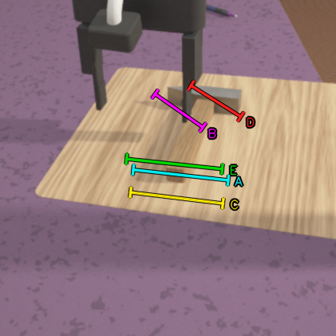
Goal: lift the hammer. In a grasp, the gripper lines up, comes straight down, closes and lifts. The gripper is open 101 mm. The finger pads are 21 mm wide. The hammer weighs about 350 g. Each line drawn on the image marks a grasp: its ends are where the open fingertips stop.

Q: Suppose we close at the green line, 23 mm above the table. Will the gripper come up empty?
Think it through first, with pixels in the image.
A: Open fingertips: [126, 158] and [222, 169]
Way in: clear.
Between the pads: nothing. They close 5 mm short of it.
Answer: Yes
